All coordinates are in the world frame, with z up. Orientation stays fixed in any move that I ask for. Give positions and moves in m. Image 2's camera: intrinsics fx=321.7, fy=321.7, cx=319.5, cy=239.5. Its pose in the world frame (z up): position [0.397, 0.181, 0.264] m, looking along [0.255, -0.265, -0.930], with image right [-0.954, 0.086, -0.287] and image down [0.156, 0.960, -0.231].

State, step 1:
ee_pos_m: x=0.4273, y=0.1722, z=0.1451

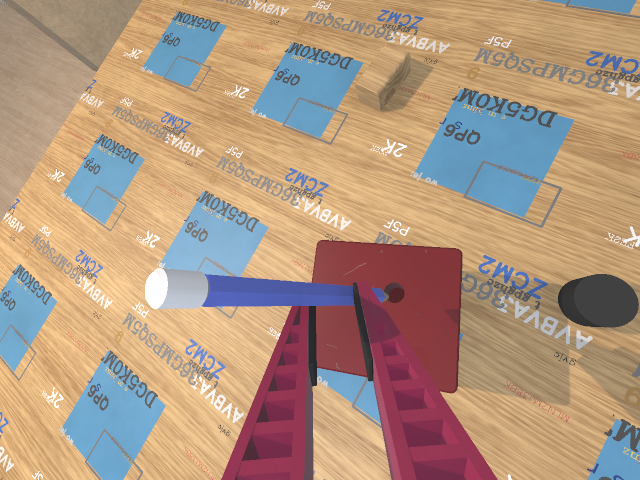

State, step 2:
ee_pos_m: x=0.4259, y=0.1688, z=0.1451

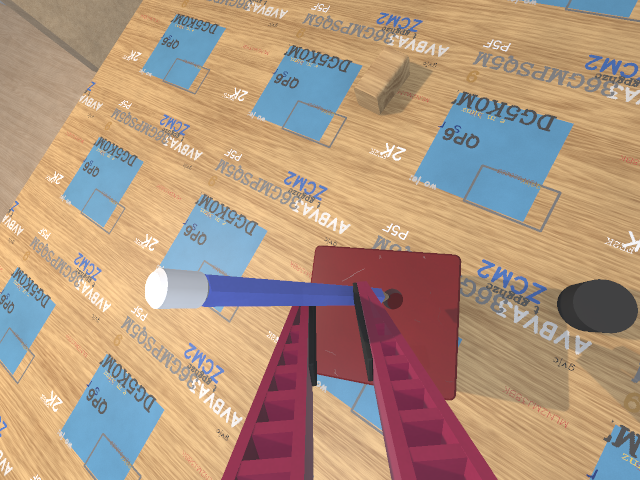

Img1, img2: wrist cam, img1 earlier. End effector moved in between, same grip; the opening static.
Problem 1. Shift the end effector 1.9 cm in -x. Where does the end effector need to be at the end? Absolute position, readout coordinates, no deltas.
x=0.4069, y=0.1688, z=0.1451
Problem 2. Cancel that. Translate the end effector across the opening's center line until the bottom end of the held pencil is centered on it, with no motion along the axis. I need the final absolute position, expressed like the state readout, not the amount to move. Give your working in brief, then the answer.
Now at x=0.4259, y=0.1688, z=0.1451
Move by x=0.0007, y=-0.0009, z=0.0000
x: 0.4259 + 0.0007 = 0.4266
y: 0.1688 - 0.0009 = 0.1679
z: 0.1451 + 0.0000 = 0.1451
Answer: x=0.4266, y=0.1679, z=0.1451
